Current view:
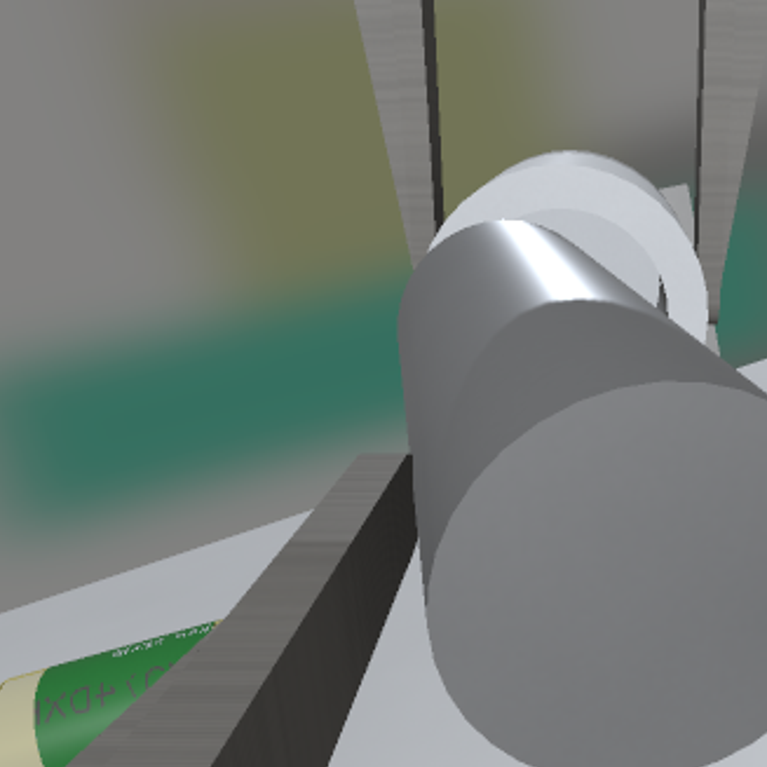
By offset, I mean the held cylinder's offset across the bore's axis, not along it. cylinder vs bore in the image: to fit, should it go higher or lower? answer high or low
low
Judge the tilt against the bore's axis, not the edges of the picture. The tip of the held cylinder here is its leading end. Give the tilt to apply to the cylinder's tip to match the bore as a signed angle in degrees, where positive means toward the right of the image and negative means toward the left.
+13°
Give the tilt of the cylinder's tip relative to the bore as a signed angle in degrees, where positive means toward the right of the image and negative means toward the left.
-13°
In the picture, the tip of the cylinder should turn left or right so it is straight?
right
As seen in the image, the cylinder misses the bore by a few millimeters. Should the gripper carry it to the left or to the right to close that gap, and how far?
To the right, 7.4 mm
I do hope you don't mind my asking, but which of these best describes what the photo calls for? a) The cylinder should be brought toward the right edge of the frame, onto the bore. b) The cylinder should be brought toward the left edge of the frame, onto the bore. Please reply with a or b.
a
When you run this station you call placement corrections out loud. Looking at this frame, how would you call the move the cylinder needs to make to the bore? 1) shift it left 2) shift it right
2
